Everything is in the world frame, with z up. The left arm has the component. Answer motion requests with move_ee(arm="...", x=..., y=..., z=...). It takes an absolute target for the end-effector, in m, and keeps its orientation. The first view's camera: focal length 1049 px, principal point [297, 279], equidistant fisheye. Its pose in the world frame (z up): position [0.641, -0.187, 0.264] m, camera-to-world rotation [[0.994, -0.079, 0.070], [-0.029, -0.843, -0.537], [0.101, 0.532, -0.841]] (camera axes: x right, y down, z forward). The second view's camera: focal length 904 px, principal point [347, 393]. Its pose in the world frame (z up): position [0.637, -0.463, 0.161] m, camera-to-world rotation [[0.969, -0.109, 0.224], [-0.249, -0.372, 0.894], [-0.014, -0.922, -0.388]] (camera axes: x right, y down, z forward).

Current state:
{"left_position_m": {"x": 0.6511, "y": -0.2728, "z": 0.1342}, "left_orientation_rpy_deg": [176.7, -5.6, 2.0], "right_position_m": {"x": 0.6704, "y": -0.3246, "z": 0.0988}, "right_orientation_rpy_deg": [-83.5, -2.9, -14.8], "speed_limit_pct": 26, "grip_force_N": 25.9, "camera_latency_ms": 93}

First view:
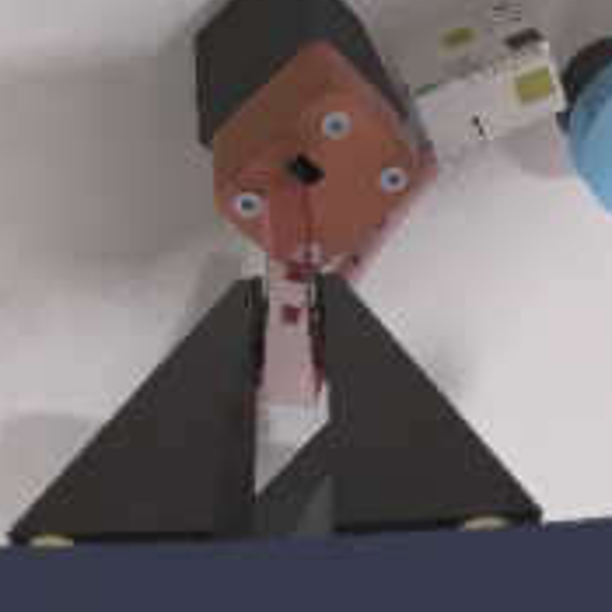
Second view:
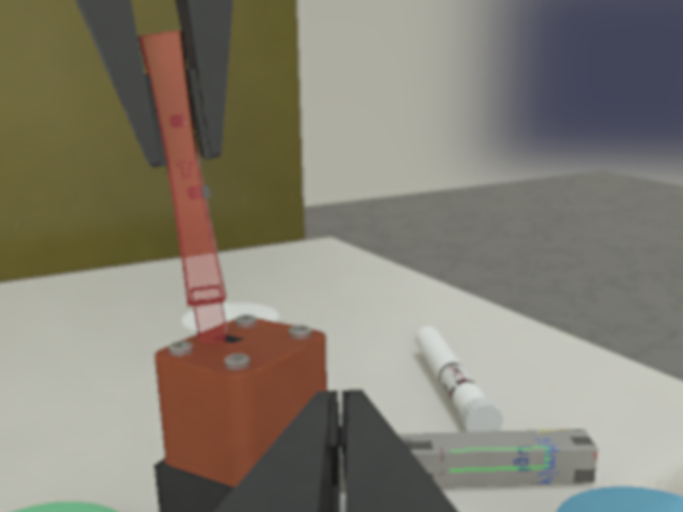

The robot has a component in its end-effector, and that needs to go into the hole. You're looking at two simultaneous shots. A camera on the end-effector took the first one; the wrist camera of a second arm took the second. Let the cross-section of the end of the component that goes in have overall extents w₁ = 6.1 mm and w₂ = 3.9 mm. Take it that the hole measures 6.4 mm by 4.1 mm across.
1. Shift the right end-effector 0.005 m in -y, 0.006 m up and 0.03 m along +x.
move_ee(arm="right", x=0.7004, y=-0.3296, z=0.1048)

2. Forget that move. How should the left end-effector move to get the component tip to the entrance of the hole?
move_ee(arm="left", x=0.6544, y=-0.2703, z=0.1338)
